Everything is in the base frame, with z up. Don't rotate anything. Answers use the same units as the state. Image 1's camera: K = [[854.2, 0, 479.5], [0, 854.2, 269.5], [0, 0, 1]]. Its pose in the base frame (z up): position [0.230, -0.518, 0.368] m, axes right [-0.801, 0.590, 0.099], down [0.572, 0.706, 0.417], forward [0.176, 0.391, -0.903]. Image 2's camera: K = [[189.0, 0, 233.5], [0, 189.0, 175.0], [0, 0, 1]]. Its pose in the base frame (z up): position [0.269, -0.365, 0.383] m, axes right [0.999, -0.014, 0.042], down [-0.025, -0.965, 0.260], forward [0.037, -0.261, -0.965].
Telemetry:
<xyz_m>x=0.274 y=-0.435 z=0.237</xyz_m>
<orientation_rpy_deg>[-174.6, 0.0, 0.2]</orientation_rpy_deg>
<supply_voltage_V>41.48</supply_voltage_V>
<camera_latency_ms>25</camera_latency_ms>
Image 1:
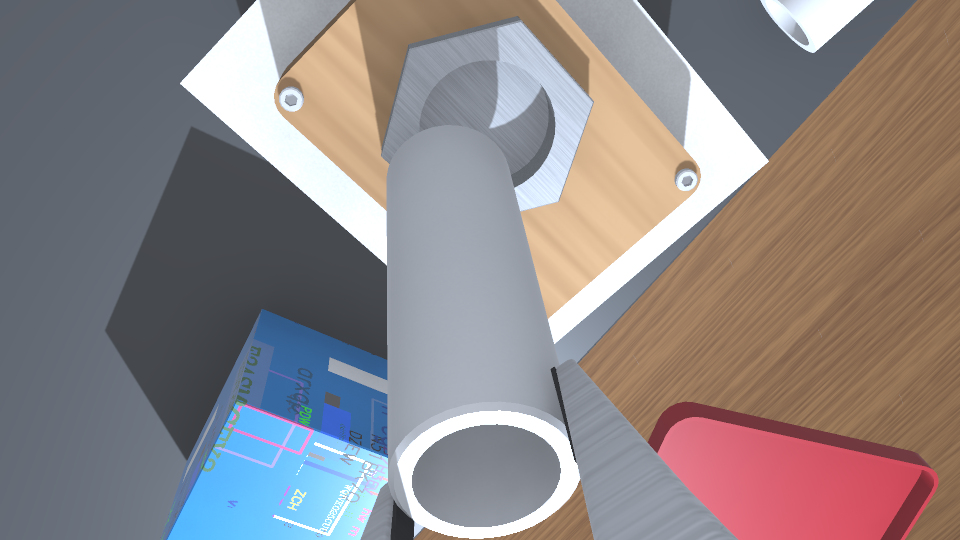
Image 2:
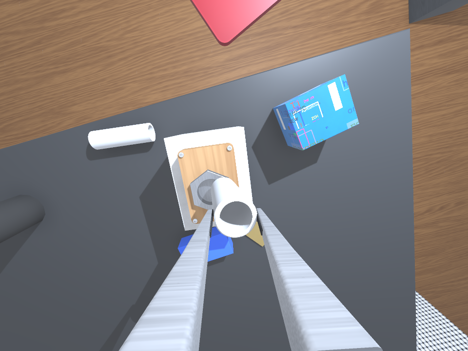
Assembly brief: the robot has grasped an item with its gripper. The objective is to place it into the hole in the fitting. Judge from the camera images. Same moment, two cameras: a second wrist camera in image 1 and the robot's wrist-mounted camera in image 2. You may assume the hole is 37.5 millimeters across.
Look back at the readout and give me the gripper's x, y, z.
x=0.274 y=-0.435 z=0.237

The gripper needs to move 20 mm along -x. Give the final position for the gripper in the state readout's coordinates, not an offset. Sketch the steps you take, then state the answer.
Now at x=0.274 y=-0.435 z=0.237
Move by x=-0.020 y=0.000 z=0.000
x: 0.274 - 0.020 = 0.254
y: -0.435 + 0.000 = -0.435
z: 0.237 + 0.000 = 0.237
Answer: x=0.254 y=-0.435 z=0.237
